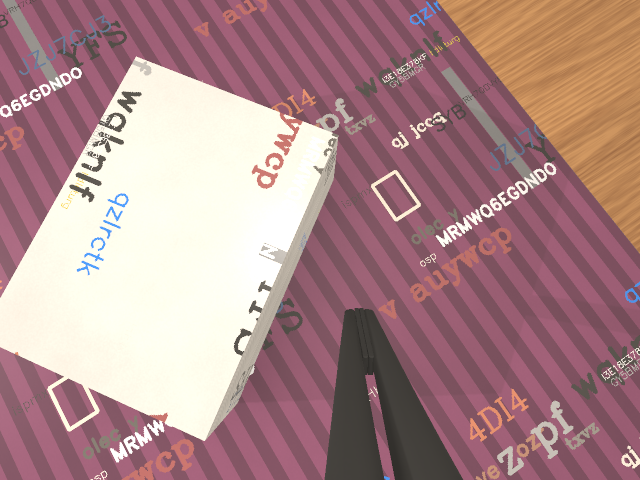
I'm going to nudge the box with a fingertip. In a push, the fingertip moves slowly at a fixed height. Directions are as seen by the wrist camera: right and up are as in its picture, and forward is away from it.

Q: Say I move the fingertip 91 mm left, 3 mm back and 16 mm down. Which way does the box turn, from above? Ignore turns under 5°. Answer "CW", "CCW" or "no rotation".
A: CW
